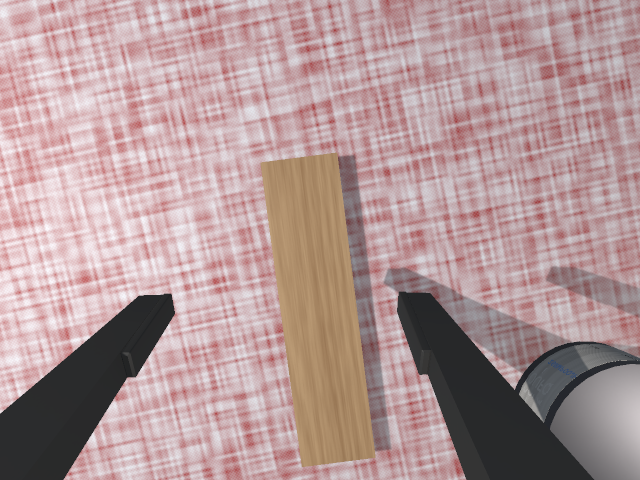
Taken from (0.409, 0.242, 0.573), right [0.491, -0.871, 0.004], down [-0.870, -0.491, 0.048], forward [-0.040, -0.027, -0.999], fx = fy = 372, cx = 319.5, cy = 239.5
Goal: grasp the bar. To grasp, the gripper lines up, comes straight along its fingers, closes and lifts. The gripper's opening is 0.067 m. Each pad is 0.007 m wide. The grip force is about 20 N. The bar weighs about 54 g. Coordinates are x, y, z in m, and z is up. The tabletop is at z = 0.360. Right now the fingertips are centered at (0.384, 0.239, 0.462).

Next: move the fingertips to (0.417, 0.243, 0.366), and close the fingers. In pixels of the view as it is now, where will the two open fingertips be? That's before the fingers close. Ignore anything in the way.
(262, 210) and (383, 209)

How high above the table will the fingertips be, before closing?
0.006 m

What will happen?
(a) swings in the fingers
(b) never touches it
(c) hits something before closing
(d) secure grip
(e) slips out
d
